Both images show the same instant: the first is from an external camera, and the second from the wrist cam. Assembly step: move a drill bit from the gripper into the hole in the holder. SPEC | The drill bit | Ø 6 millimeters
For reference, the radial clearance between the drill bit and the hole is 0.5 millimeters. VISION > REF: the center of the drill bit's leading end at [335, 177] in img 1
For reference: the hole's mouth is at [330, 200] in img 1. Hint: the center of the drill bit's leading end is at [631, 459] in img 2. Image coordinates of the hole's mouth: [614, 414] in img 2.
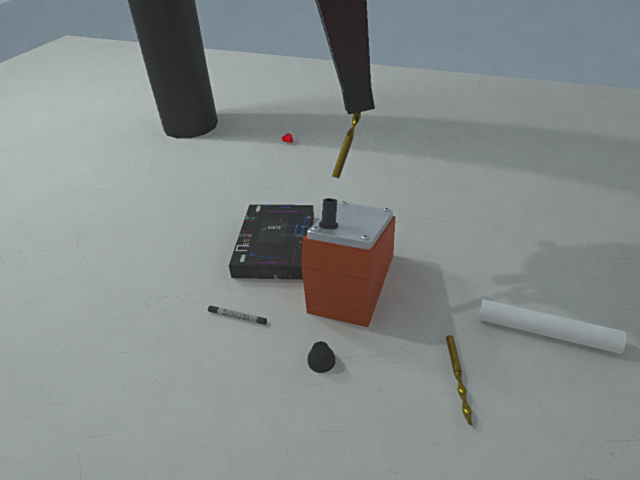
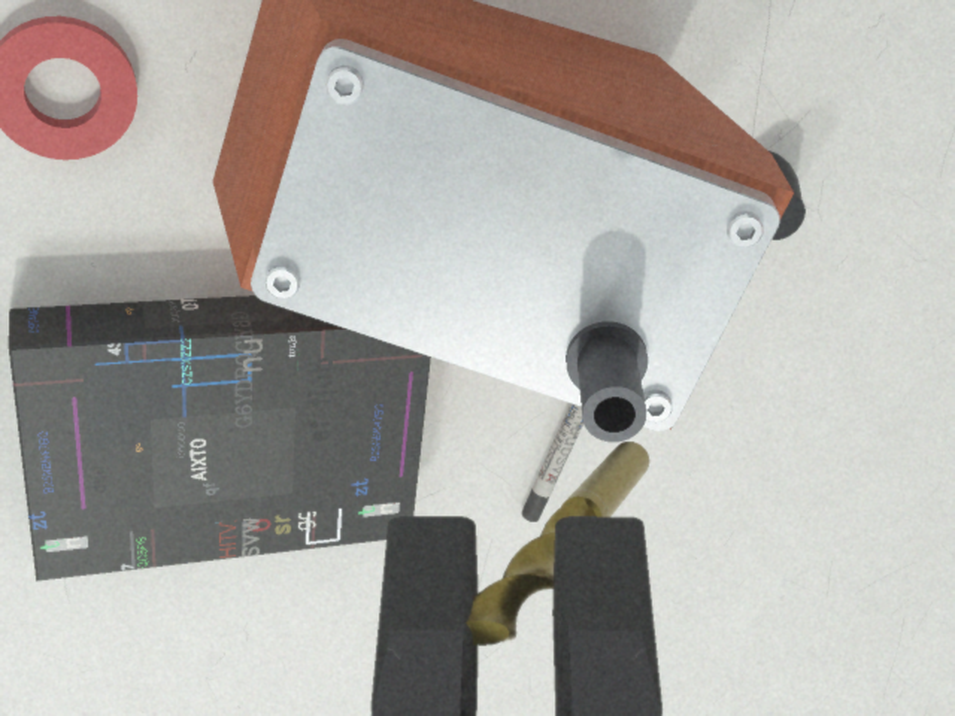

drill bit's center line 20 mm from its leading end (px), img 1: [344, 151]
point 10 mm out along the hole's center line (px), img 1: [331, 187]
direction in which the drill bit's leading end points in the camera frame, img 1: [-0.33, 0.94, 0.04]
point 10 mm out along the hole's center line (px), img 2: [619, 446]
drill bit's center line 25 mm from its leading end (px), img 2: [591, 505]
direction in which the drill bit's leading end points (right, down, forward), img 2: [0.33, -0.17, 0.93]
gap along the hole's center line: 17.7 mm
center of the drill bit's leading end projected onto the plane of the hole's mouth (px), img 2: [622, 401]
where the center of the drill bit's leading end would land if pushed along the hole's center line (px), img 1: [333, 200]
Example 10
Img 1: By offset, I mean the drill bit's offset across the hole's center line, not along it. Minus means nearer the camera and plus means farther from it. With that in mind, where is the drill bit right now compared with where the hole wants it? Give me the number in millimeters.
-1.0 mm
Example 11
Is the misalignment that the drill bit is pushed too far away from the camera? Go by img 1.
No
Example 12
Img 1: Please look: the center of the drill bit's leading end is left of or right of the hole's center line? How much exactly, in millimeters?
2.7 mm right
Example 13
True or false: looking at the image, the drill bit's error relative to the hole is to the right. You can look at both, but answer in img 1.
True
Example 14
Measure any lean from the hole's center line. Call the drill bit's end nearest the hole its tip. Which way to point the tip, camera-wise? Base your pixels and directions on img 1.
Away from the camera.
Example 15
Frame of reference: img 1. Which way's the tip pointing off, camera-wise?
Toward the camera.
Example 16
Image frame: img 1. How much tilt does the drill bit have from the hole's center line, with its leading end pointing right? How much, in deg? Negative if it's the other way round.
-15
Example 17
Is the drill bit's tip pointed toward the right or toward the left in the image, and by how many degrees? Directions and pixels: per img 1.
Toward the left, 15°
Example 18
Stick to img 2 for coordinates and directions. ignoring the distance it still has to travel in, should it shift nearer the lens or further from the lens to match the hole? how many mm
further from the lens, 2.3 mm
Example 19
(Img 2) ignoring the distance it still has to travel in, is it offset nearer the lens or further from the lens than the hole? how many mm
nearer the lens, 2.3 mm
